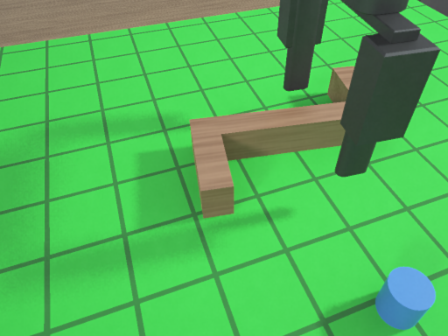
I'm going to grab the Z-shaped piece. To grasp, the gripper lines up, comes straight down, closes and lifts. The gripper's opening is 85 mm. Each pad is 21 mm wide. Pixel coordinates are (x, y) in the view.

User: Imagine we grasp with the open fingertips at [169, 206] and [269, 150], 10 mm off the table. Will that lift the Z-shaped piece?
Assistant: No
